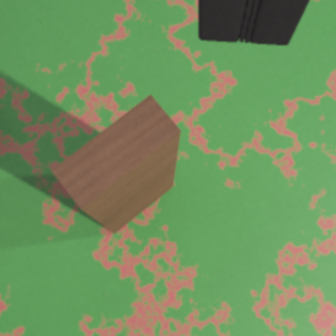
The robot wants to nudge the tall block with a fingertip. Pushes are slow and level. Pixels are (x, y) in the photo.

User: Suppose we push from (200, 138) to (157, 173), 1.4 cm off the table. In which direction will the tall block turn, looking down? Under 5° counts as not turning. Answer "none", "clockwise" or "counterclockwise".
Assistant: none
